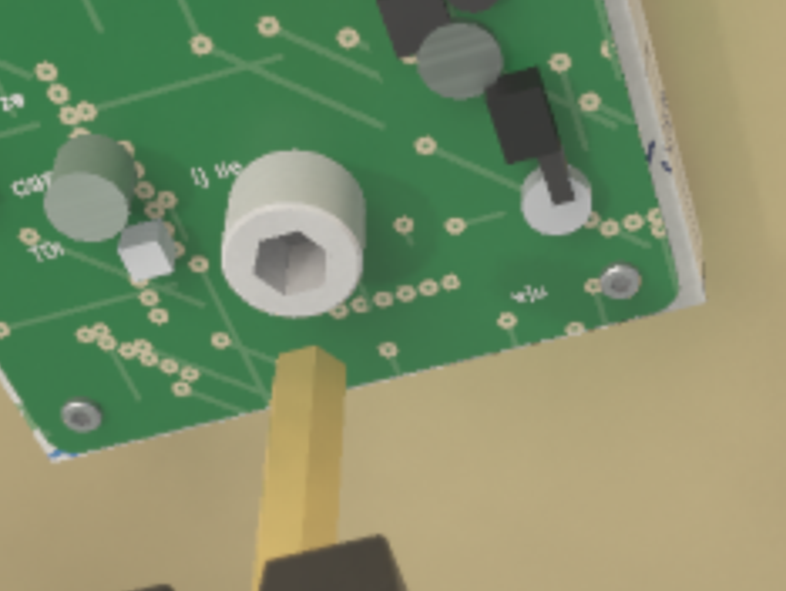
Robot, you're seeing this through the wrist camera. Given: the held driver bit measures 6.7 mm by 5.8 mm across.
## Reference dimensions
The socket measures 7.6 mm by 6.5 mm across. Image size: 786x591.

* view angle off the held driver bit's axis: 40 deg
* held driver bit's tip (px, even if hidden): (309, 372)
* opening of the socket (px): (291, 264)
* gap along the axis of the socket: 14.0 mm
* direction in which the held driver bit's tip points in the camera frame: [-0.03, -0.66, 0.75]
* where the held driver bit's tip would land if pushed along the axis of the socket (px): (317, 275)
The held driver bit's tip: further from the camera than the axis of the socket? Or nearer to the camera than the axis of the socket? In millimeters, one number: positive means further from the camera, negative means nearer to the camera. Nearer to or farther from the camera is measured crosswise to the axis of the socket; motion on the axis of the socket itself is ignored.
0.9
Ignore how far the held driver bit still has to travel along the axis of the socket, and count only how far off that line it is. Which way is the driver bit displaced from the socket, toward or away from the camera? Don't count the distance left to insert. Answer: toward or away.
away
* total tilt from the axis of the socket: 0 deg
